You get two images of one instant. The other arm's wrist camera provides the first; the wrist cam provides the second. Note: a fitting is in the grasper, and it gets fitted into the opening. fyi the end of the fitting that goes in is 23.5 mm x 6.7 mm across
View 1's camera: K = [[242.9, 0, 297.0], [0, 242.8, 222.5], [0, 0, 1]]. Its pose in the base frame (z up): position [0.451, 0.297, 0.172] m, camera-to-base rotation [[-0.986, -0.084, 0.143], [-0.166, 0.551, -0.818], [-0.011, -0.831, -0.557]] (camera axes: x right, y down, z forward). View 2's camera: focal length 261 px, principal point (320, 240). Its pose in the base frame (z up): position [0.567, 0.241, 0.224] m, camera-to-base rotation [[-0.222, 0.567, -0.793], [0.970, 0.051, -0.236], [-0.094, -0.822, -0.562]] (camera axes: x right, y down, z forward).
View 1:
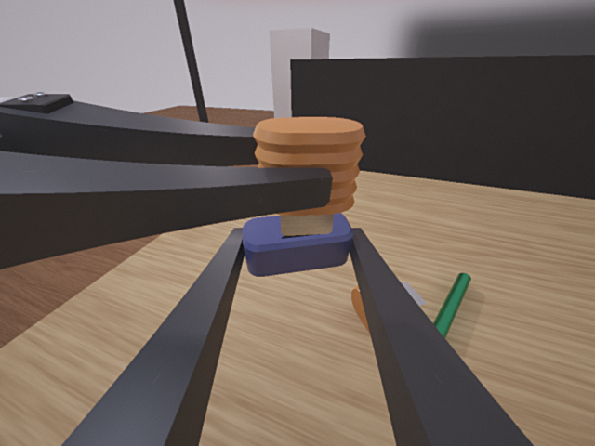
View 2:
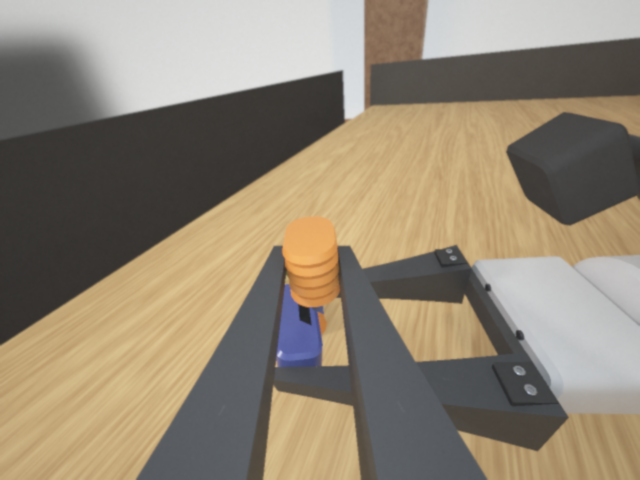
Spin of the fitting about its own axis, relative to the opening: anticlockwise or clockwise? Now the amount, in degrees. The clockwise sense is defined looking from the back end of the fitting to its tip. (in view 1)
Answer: 6° clockwise
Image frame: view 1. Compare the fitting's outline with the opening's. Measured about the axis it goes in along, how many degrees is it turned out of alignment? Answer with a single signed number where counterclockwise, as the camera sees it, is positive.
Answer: -6 degrees
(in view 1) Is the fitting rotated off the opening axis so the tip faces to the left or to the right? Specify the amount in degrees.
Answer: 1° right
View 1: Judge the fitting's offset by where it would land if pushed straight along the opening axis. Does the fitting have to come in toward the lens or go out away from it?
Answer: out
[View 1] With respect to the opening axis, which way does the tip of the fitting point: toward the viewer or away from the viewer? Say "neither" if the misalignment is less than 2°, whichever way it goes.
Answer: Toward
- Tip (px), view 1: (305, 231)
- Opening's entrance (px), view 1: (303, 231)
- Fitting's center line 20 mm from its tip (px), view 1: (307, 193)
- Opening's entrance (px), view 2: (304, 310)
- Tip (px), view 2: (317, 301)
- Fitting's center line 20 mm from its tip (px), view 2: (314, 275)
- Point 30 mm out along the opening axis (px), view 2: (303, 273)
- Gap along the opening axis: 8.0 mm
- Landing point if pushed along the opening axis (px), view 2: (317, 310)
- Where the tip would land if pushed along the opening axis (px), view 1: (305, 243)
